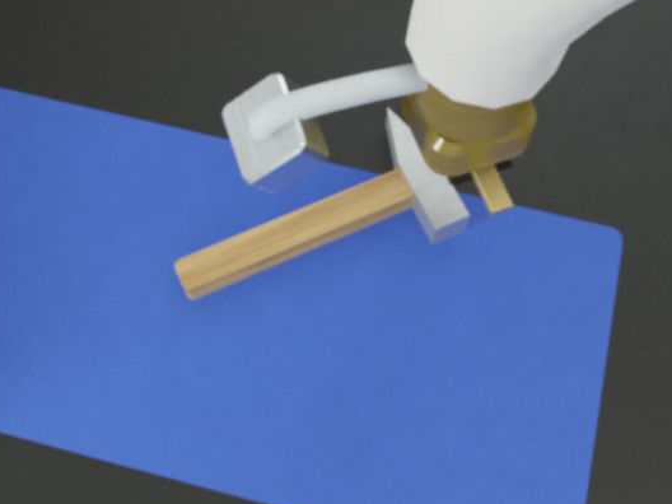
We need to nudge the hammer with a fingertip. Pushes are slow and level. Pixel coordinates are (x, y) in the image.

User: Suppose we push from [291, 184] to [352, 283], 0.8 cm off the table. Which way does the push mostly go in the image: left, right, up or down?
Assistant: down

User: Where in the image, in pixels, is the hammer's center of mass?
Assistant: [411, 188]

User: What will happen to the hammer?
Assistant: It slides, and turns counterclockwise by about 45° (seen from above).
